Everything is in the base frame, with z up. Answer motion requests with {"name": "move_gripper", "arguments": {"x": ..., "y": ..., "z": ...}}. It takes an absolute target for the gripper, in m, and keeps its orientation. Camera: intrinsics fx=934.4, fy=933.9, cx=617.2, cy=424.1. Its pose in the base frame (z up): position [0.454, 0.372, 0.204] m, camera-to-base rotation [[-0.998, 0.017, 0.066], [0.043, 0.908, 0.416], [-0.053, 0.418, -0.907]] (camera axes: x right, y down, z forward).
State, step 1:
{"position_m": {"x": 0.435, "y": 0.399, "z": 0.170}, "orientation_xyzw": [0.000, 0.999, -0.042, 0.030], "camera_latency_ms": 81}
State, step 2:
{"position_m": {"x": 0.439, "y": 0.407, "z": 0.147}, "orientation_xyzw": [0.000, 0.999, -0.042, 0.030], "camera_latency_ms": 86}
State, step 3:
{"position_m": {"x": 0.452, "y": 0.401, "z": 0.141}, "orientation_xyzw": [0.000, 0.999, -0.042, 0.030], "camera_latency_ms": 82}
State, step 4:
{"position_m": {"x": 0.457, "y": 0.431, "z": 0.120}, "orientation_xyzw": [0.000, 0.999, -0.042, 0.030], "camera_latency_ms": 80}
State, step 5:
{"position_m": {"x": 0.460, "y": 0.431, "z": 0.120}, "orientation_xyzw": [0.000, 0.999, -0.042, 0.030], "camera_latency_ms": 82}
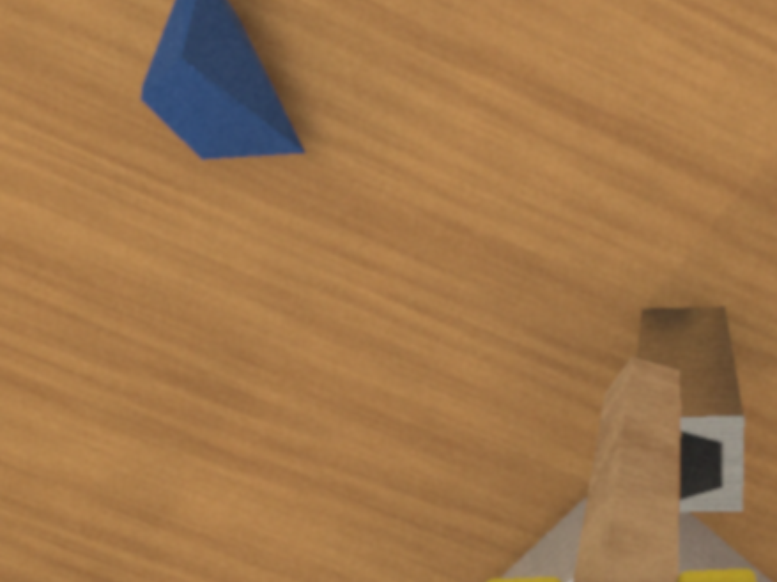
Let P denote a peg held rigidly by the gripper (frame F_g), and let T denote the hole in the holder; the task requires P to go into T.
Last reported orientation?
[0.000, 0.999, -0.042, 0.030]
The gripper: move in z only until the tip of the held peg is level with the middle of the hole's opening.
{"name": "move_gripper", "arguments": {"x": 0.460, "y": 0.431, "z": 0.112}}
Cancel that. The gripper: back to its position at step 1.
{"name": "move_gripper", "arguments": {"x": 0.435, "y": 0.399, "z": 0.170}}
